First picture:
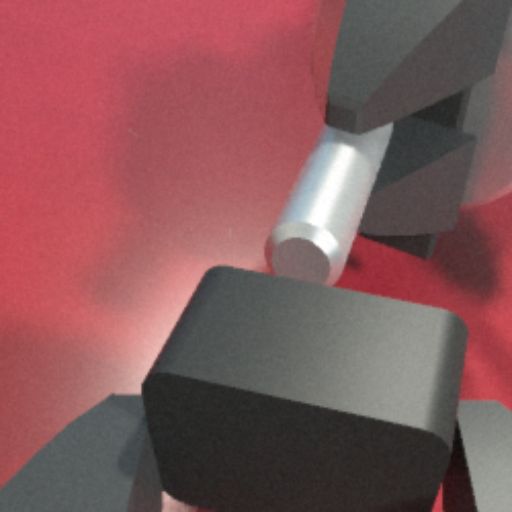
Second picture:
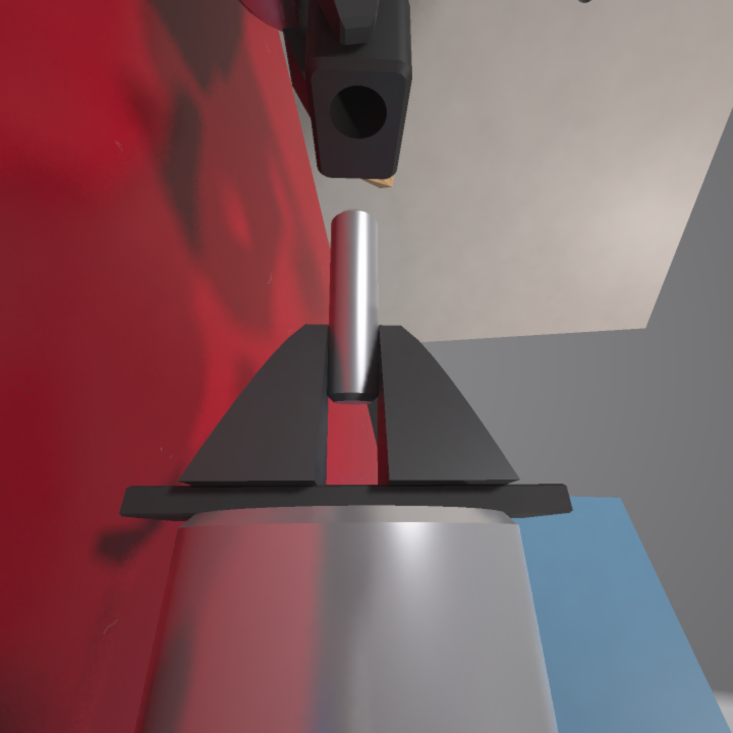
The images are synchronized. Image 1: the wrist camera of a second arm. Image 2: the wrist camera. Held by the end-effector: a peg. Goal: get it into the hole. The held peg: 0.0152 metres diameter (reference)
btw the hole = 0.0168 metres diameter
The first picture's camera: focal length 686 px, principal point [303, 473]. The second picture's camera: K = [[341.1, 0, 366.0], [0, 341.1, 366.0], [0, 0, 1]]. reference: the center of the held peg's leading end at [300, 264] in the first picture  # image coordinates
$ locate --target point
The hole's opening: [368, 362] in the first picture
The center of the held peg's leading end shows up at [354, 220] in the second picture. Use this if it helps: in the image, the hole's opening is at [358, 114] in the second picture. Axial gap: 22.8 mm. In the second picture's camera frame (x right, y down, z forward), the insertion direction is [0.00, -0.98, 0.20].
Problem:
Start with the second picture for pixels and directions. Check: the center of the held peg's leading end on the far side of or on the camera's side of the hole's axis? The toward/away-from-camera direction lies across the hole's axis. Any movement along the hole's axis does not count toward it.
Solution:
Far side
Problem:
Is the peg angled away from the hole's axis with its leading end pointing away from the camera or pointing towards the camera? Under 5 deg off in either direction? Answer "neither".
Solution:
neither
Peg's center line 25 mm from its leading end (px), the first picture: [330, 195]
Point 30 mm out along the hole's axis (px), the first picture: [398, 256]
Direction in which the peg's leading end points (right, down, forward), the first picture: [-0.24, 0.76, -0.61]
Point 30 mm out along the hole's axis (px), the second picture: [357, 204]
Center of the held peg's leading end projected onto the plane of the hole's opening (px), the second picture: [354, 160]
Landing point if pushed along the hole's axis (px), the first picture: [266, 344]
